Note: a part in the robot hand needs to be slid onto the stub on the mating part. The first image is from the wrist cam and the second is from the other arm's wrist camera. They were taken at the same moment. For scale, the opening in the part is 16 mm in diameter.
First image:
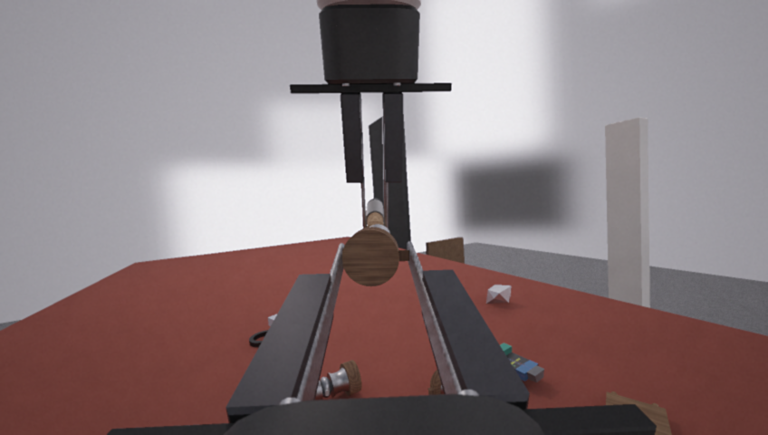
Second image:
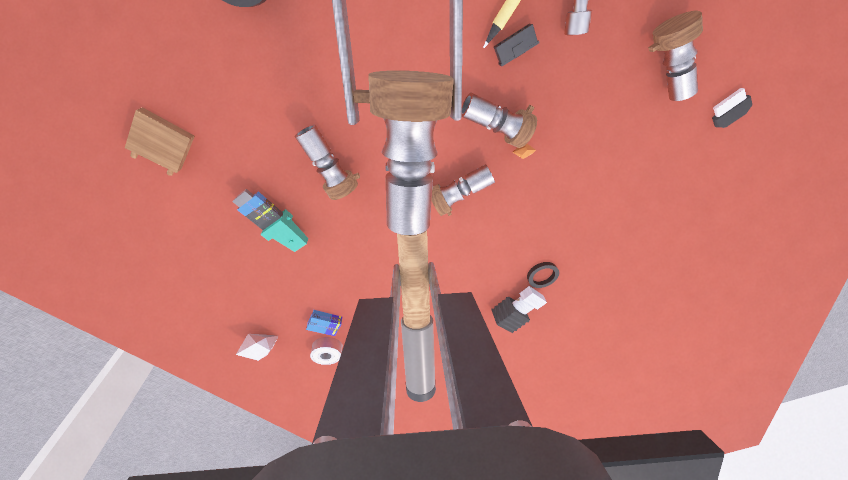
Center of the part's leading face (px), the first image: (377,237)
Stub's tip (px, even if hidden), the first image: (375,240)
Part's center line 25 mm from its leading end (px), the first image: (375,244)
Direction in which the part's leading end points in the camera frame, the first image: [0.04, -0.11, 0.99]
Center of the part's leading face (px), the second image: (408,223)
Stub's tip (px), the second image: (411,229)
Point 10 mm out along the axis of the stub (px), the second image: (410,211)
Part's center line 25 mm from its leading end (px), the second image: (409,176)
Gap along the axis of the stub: 5.2 mm
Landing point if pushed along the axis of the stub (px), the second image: (408,233)
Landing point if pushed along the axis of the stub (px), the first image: (377,235)
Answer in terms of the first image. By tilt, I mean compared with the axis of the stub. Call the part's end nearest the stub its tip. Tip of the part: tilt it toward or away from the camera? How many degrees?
Toward, 11°
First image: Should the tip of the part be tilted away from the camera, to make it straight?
No
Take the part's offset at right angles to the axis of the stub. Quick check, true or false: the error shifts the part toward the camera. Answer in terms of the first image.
True
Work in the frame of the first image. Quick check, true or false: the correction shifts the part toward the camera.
False
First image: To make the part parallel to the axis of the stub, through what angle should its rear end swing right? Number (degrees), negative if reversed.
4
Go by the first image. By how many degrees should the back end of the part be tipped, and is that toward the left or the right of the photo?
4°, toward the right.
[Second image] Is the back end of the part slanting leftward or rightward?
It slants rightward.
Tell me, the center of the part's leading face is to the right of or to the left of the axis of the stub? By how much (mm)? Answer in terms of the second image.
1.6 mm left
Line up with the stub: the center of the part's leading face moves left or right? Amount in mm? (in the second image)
1.6 mm right
